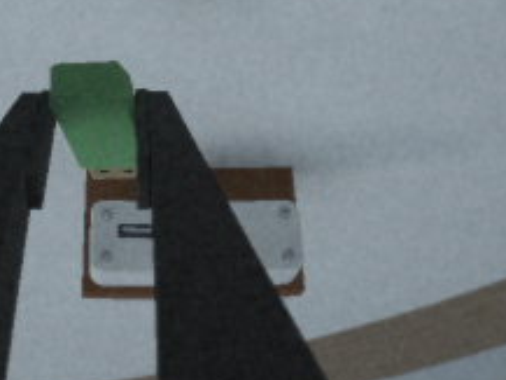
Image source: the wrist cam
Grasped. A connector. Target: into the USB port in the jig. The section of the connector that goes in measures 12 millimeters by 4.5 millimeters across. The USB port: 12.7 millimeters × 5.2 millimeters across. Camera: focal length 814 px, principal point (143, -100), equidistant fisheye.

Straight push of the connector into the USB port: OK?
No. Tilt the connector's back end 6.9° right and 9.0° away from the camera, pivoting on its tip. Shift the connector 6.0 mm right and 20.2 mm away from the camera. Then push it straight in.
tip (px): (119, 169)
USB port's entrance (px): (136, 231)
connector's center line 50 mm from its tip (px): (87, 83)
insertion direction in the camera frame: [-0.04, 0.71, 0.70]
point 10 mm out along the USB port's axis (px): (137, 220)
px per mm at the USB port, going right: 3.0
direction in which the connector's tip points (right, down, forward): [0.09, 0.60, 0.80]
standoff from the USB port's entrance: 87.6 mm
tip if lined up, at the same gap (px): (149, 98)
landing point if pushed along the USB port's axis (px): (114, 285)
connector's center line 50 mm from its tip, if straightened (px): (124, 47)
